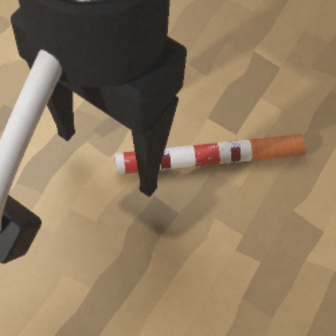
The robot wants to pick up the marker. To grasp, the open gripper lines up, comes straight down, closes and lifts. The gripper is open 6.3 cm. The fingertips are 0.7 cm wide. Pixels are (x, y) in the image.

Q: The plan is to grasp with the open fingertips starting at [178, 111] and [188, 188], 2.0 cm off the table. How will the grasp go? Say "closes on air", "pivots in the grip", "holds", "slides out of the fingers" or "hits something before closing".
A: closes on air
